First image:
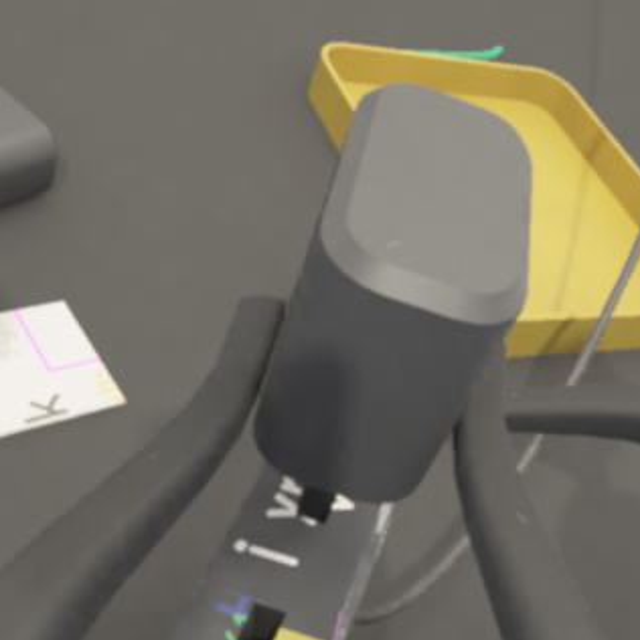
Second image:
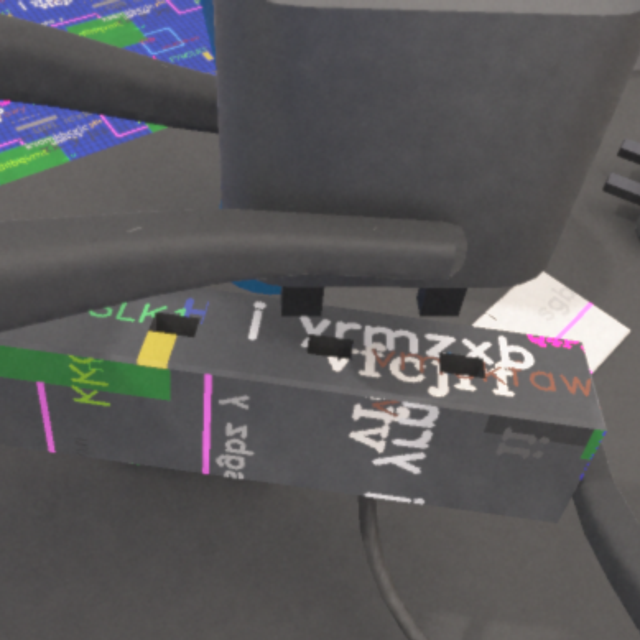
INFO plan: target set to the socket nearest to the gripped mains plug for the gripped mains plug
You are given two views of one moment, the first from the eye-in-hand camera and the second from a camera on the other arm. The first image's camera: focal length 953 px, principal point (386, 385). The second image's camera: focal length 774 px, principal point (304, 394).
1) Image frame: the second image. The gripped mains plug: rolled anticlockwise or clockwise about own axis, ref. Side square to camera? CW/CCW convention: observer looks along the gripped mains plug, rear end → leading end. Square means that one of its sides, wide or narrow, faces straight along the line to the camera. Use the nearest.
Anticlockwise
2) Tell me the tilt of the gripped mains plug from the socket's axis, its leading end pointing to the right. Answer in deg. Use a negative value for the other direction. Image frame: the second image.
0
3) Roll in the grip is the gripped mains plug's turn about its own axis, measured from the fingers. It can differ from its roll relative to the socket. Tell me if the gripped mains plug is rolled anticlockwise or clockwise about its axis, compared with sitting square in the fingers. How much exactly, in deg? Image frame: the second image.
0°
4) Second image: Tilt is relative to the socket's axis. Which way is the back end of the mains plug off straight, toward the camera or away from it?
Toward the camera, by 12°.
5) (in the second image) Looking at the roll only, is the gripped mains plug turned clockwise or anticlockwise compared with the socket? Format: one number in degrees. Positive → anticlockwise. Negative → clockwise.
9
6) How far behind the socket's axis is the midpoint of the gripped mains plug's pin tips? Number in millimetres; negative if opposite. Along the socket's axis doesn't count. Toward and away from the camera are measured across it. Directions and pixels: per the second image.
0.8
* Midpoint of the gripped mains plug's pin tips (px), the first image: (322, 450)
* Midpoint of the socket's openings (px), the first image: (337, 458)
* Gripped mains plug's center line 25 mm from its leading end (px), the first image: (366, 351)
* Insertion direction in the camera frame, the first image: [-0.13, 0.73, 0.67]
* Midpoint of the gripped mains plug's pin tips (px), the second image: (369, 309)
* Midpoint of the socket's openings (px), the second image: (396, 355)
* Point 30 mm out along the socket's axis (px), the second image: (435, 191)
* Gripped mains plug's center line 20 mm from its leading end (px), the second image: (386, 213)
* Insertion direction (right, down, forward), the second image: [-0.10, 0.73, 0.68]
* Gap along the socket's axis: 7.5 mm
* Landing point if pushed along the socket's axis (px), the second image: (361, 345)
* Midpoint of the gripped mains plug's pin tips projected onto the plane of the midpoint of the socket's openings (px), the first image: (319, 479)
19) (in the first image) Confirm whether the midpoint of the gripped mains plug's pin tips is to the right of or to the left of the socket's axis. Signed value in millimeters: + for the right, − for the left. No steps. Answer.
-2.7
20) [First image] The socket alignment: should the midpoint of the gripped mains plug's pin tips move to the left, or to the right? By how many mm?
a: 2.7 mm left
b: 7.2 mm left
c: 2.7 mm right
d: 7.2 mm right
c
